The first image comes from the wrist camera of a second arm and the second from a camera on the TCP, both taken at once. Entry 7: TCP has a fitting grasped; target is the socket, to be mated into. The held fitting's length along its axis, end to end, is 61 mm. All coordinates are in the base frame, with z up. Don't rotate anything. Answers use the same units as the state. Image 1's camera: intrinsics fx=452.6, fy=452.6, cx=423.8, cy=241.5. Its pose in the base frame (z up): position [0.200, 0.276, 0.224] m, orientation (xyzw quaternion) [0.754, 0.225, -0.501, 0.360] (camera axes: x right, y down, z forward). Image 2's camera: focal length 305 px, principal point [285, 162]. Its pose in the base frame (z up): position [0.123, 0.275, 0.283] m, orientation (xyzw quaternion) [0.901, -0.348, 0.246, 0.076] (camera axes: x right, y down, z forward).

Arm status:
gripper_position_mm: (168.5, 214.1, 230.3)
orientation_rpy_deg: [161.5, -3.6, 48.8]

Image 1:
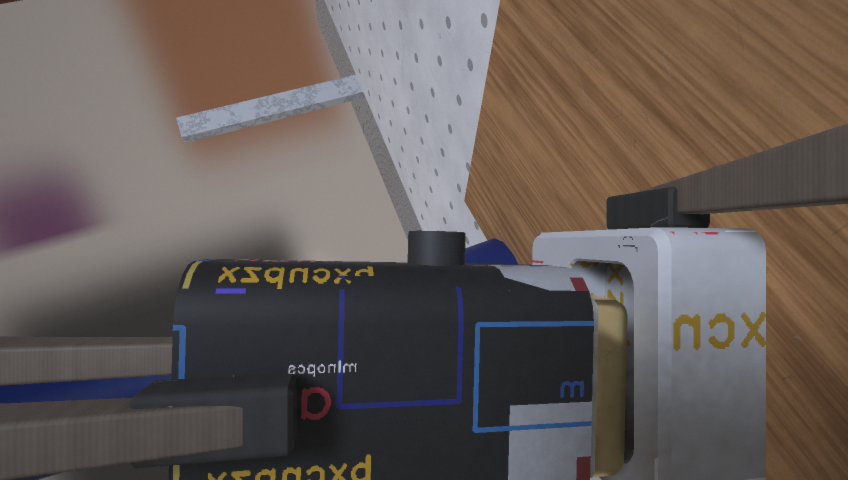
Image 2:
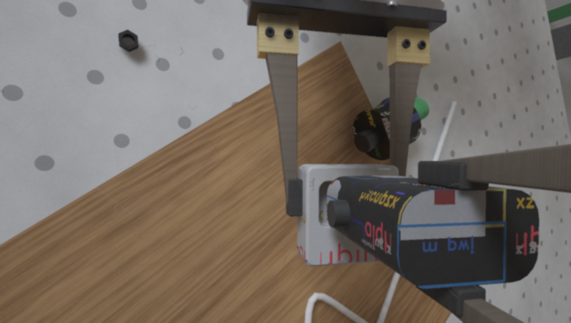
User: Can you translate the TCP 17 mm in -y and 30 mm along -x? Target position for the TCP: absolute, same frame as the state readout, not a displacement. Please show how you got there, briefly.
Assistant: Now at (168.5, 214.1, 230.3)
Move by (-30.0, -17.0, 0.0)
x: 168.5 - 30.0 = 138.5
y: 214.1 - 17.0 = 197.1
z: 230.3 + 0.0 = 230.3
Answer: (138.5, 197.1, 230.3)
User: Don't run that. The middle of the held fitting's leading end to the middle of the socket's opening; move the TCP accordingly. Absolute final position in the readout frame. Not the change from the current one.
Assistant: (165.4, 215.2, 228.6)
